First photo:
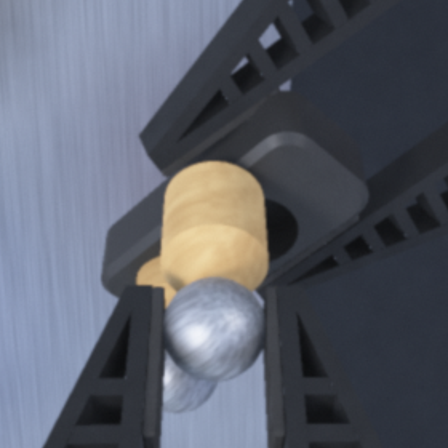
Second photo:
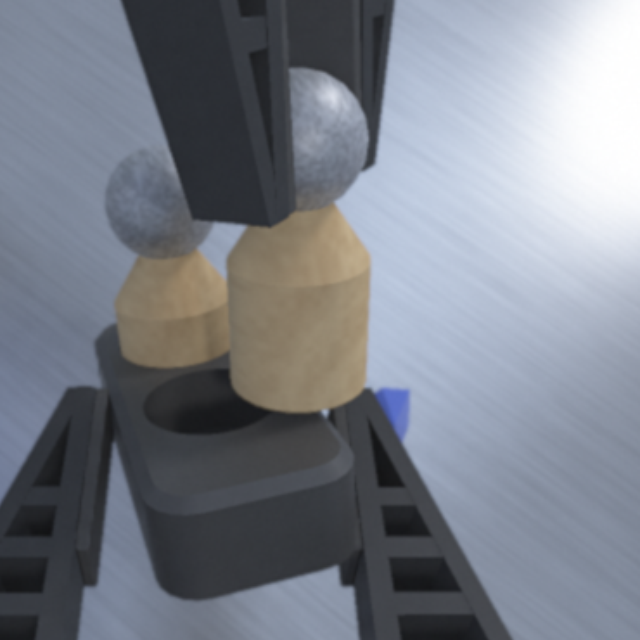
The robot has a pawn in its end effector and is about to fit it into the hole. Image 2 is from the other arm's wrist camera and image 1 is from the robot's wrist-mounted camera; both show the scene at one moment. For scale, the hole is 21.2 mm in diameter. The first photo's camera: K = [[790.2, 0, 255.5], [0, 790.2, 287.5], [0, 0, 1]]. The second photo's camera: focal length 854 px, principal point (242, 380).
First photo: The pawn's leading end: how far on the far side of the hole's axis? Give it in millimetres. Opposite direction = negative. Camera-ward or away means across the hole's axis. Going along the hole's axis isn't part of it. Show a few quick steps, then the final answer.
The first photo: leading end at (214, 200), hole at (251, 232)
The second photo: leading end at (298, 379), hole at (211, 399)
Let g be the gap along the axis, d the offset away from the first photo's camera, and s the offset to the right in the first photo
s ≈ -7.8 mm
In the first photo it looks -7.0 mm out along the axis: 0.7 g + 0.71 d + 0.02 s = -7.0
In the second photo it looks 13.7 mm across the axis (right is positive): -0.83 d - 0.56 s = 13.7
Solving: g = 1.6 mm, d = -11.2 mm
Final answer: -11.2

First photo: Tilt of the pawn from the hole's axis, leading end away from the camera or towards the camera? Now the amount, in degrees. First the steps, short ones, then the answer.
Leading end at (214, 200)
30 mm back along its center line: (214, 303)
If it were straight, that would be at (214, 310)
The difference has a component of 6.0 px towards the camera
At about 3.51 px/mm, that's 6.0 / 3.51 = 1.7 mm
Its rear end leans asin(1.7 / 30) = 3° that way, so its leading end points away from the camera
Final answer: Away, 3 degrees

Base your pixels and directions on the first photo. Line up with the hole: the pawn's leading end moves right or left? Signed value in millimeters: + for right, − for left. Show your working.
Leading end at (214, 200), hole at (251, 232)
Gap along the axis ≈ 1.7 mm
Pushed straight in, it lands at (214, 195)
Its miss has a component of 35.9 px left
Scale that way ≈ 4.61 px/mm
Offset = 35.9 / 4.61 = 7.8 mm
Final answer: 7.8

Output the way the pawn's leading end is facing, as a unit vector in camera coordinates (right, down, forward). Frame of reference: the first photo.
[-0.04, -0.71, 0.70]

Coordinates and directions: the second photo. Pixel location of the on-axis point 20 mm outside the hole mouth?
(197, 277)

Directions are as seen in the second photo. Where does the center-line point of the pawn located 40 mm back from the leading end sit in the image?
(297, 113)

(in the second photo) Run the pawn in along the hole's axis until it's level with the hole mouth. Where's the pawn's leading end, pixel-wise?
(299, 389)
